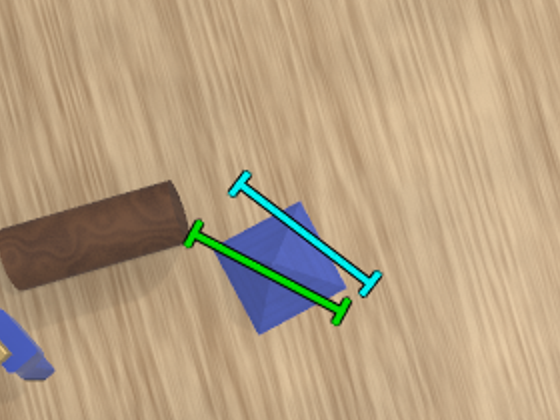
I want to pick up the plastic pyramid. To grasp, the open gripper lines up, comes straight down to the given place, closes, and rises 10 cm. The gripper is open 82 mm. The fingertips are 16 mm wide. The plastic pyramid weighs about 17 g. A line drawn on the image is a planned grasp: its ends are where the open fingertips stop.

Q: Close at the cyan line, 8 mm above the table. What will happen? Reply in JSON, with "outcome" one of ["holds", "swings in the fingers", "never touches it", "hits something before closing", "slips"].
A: {"outcome": "slips"}
